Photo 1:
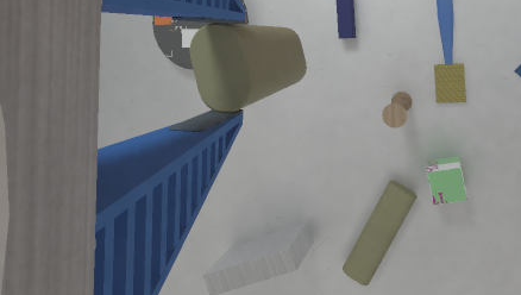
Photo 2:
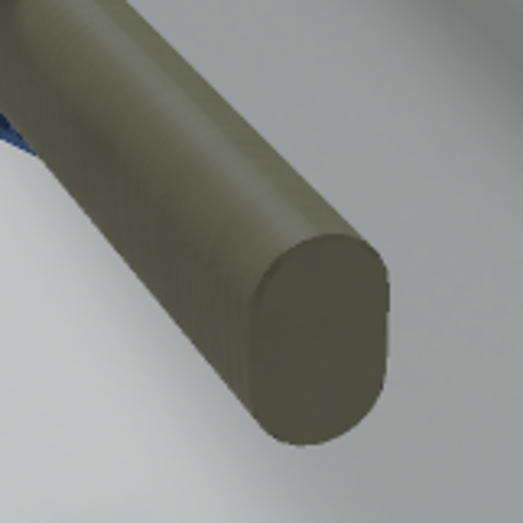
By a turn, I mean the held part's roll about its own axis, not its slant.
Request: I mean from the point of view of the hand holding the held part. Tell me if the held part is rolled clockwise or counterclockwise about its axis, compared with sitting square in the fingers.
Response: counterclockwise

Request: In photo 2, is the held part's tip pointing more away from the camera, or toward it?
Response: toward

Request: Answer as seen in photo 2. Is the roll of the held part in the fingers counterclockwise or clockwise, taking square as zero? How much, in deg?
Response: 16 deg clockwise

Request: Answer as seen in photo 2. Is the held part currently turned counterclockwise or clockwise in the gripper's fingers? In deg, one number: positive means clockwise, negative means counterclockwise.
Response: 16
